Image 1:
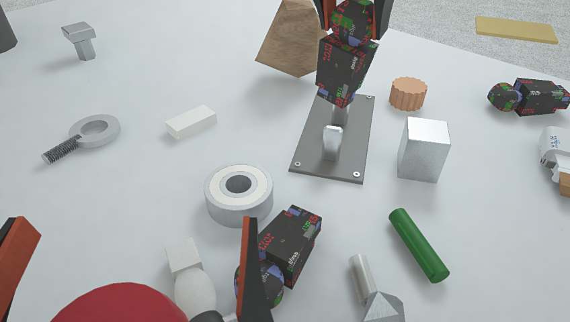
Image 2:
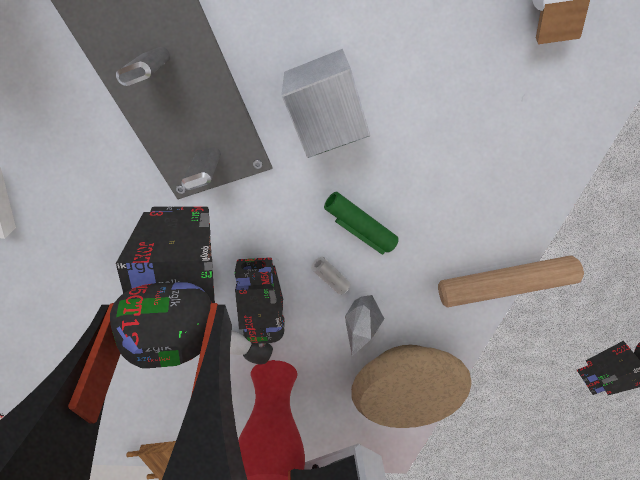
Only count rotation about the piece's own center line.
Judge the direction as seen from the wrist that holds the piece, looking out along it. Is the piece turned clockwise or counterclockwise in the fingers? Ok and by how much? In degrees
clockwise, 6 deg

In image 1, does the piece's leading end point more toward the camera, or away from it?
away

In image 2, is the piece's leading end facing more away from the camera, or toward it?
away
